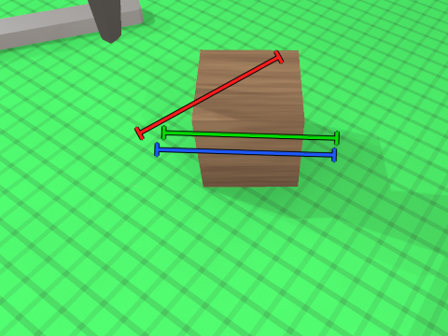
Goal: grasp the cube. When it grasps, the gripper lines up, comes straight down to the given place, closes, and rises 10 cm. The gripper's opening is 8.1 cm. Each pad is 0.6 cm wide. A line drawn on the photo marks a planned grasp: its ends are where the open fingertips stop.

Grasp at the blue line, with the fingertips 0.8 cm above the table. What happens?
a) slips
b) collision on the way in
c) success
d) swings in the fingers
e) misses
c
